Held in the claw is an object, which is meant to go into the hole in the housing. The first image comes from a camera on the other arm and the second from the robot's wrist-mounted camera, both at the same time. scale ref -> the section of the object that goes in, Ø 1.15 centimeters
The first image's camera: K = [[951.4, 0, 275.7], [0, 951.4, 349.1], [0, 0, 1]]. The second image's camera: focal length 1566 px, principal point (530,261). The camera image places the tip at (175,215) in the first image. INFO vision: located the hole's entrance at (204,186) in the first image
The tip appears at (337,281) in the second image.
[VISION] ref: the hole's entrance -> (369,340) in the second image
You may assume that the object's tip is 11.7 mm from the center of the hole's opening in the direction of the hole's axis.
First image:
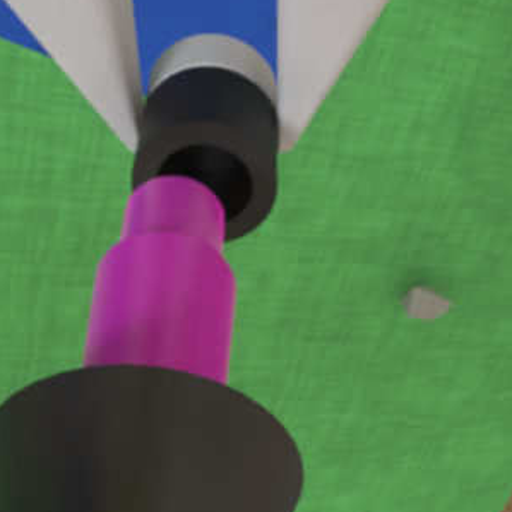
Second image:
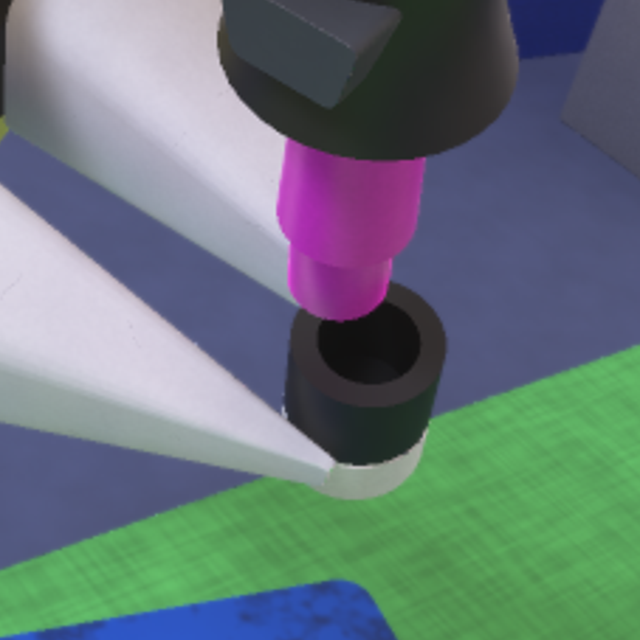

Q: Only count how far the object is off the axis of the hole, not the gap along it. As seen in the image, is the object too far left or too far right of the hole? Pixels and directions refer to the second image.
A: Too far left
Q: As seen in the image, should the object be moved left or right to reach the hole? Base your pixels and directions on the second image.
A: Right
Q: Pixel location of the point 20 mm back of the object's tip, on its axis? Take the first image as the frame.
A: (160,332)
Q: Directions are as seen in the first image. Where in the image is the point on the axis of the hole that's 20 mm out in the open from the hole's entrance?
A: (194,287)
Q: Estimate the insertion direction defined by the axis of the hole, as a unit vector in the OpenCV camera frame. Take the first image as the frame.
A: [0.00, -0.70, 0.71]
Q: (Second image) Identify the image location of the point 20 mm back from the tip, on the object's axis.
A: (353,170)
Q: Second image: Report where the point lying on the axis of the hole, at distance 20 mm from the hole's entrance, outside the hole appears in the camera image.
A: (386,241)
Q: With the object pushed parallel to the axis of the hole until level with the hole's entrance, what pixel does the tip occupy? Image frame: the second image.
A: (329,337)
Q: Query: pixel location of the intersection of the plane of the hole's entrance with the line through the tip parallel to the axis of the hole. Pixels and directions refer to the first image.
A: (182,159)
